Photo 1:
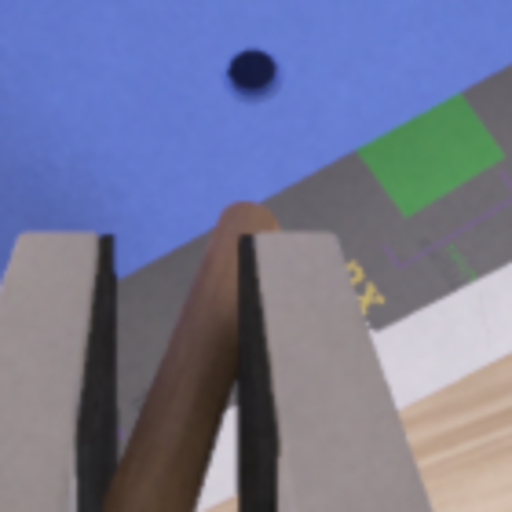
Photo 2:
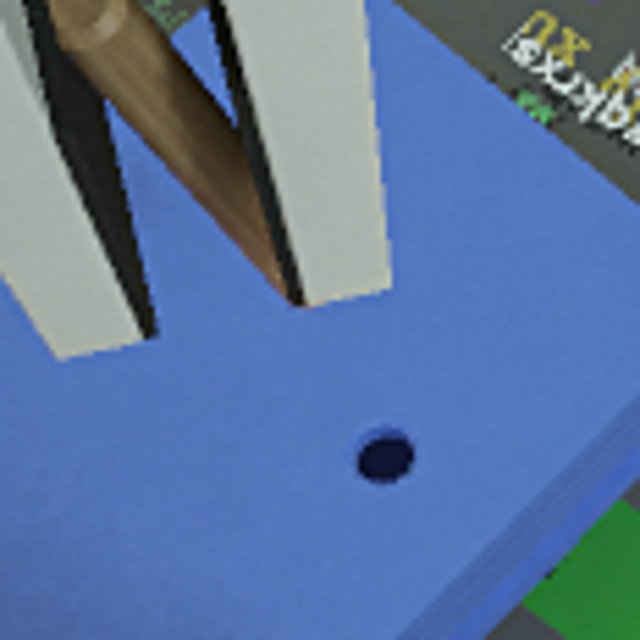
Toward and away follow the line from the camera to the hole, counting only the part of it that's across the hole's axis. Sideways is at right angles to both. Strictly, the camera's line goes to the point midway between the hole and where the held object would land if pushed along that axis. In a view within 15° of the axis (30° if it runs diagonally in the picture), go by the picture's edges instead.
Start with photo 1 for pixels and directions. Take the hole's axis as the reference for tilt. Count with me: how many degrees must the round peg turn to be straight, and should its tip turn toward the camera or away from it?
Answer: 2 degrees, away from the camera.
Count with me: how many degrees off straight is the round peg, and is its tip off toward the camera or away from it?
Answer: 2 degrees, toward the camera.
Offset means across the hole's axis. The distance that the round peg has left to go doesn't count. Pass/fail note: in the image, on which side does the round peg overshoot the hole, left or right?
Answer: Left
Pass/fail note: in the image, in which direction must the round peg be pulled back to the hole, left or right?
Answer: Right
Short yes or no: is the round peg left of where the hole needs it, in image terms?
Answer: Yes
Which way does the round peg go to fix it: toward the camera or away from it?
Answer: Toward the camera, 1 mm.
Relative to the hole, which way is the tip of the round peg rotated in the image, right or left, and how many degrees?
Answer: Right, 11 degrees
